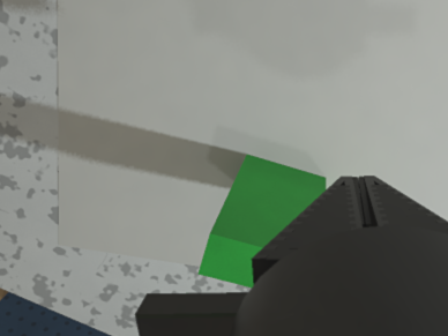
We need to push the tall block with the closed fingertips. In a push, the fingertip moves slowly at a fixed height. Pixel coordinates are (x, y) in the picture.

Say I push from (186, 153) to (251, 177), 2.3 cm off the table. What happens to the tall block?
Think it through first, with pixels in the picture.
In the picture, it goes mostly right.
The center of mass is at (273, 217). Projected to the push's height, it's at (277, 202).
The push's line passes above the center of mass.
Pushing right, above the center of mass, turns it clockwise.
Answer: It slides, and turns clockwise by about 30° (seen from above).
